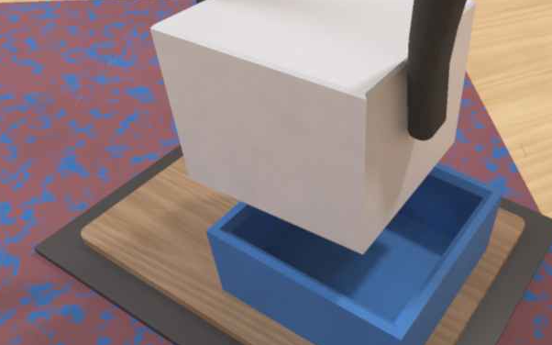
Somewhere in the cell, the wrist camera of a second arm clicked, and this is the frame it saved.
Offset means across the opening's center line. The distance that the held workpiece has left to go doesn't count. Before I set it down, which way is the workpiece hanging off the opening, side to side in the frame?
Left
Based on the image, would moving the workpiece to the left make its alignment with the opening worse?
Yes
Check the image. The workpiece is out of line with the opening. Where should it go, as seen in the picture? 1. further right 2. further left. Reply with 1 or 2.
1
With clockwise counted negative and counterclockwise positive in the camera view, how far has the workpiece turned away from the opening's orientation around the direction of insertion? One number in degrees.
+2.6°
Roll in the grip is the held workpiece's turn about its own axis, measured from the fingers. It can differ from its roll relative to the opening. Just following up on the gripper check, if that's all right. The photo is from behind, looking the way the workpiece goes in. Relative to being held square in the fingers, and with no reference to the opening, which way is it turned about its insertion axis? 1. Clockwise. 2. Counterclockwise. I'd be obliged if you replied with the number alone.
2
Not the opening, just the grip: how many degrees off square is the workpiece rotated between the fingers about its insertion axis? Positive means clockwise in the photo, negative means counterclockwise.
-4.4°
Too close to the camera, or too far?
Too far.
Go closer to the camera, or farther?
Closer.
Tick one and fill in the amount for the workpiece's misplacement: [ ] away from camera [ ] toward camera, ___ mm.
Away from camera, 6.3 mm
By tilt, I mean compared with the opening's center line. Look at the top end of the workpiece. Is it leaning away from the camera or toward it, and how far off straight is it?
Away from the camera, 3.6 degrees
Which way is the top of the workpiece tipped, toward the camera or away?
away
